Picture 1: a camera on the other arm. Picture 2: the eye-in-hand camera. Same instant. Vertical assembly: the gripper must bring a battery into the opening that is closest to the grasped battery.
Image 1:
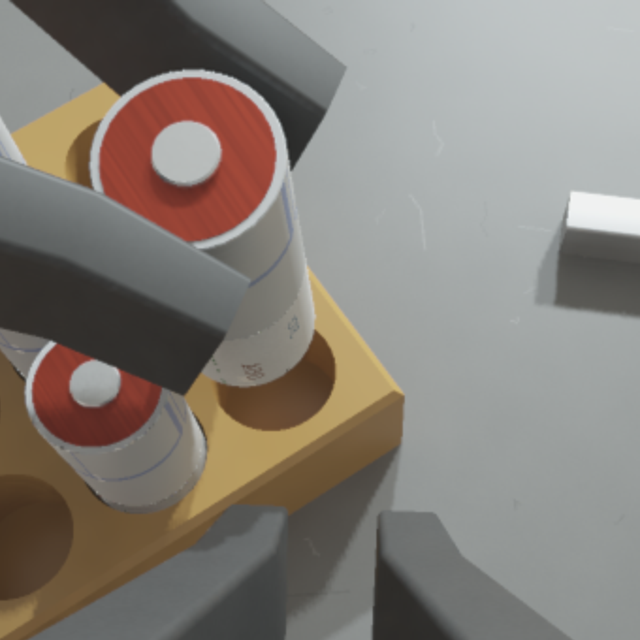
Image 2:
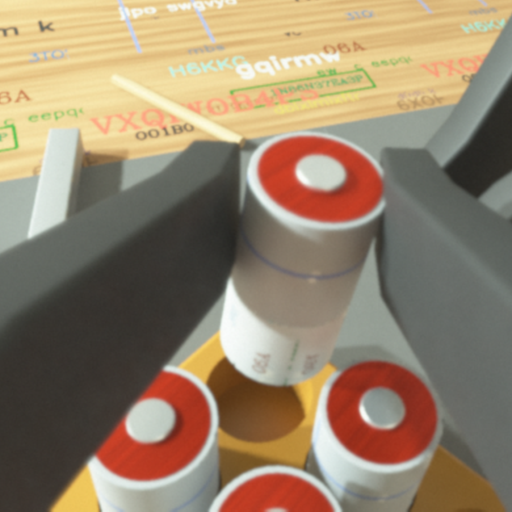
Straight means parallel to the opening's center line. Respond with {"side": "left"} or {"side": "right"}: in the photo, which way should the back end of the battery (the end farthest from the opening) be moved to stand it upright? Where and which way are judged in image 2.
{"side": "left"}
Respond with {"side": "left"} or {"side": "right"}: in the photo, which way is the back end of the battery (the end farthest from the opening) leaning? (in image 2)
{"side": "right"}
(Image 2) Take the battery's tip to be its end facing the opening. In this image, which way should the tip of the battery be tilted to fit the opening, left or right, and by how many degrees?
Right, 5.7 degrees
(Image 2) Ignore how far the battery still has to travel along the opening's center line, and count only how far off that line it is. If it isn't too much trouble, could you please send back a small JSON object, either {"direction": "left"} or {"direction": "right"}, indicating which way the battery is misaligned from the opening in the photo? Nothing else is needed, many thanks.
{"direction": "right"}
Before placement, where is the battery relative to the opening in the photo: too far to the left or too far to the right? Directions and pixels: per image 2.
It's too far to the right.
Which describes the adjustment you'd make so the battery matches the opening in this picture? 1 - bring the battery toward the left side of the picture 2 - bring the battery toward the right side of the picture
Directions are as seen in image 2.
1
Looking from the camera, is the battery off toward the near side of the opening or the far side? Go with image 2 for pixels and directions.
Near side
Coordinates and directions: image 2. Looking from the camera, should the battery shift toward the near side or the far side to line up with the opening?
Far side
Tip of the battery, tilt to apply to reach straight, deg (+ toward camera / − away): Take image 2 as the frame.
-1.9°
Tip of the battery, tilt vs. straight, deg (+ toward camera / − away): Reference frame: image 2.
1.9°
